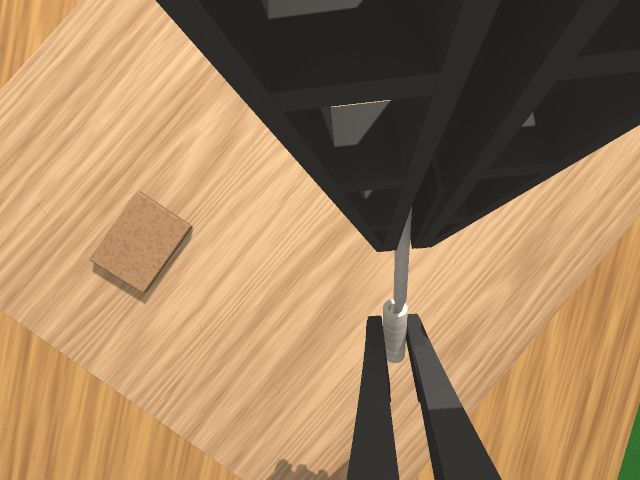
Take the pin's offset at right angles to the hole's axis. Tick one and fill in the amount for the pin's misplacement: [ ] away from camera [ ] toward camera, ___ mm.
Toward camera, 2 mm

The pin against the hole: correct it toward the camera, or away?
away

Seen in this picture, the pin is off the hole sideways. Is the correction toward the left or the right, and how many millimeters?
Toward the left, 1 mm

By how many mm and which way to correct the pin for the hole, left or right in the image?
1 mm left

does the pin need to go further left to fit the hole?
yes
